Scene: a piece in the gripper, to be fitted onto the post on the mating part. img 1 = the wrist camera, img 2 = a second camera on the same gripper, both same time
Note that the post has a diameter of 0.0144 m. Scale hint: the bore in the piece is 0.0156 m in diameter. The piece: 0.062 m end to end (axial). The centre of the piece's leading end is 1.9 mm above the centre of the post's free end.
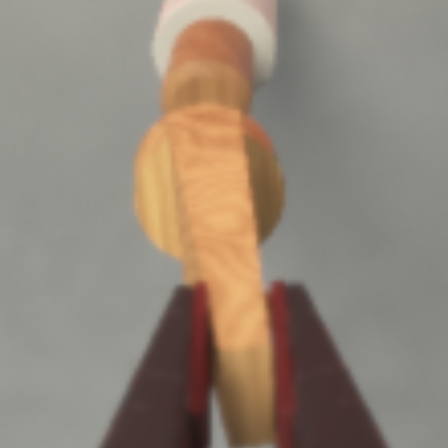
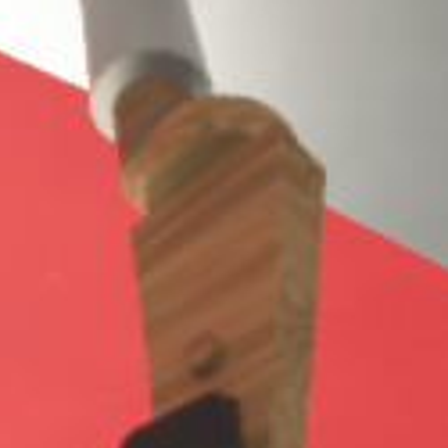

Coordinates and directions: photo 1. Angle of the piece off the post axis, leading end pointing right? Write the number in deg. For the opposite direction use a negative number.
-8
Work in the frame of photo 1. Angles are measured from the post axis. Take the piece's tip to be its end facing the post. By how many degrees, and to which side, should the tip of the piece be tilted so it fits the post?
8° to the right
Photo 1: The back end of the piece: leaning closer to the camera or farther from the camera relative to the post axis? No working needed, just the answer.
closer
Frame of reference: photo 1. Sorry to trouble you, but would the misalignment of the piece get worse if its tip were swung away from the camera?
Yes
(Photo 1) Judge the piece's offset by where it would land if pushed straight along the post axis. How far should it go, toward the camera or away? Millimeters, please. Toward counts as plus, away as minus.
+10 mm
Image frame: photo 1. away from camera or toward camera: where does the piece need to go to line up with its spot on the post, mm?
toward camera, 10 mm
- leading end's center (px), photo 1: (205, 170)
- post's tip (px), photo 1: (204, 106)
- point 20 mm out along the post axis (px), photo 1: (194, 165)
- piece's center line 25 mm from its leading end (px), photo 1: (219, 244)
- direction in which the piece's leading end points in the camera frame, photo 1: [-0.08, -0.50, 0.86]
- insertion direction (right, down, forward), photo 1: [0.07, -0.55, 0.83]
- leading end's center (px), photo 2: (223, 159)
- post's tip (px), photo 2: (168, 188)
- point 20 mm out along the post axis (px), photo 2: (185, 280)
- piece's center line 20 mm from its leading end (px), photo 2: (227, 243)
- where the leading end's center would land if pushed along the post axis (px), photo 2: (221, 151)
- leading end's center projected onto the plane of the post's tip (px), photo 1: (206, 165)
